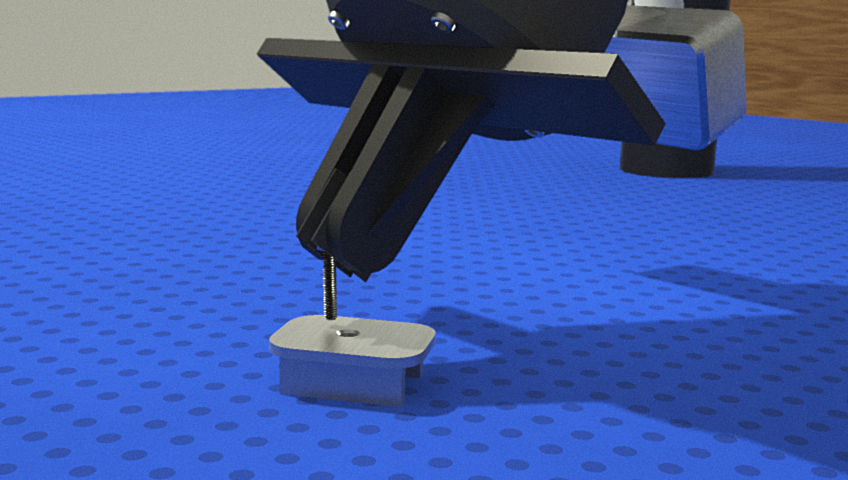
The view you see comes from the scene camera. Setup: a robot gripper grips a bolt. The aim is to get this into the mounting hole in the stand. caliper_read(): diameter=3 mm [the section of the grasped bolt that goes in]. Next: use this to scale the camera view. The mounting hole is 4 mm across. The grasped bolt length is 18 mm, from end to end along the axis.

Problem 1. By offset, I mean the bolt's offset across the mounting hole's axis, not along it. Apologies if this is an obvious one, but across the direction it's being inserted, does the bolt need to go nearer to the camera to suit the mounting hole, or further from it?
nearer

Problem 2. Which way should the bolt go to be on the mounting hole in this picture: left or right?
right

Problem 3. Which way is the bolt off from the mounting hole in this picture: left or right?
left
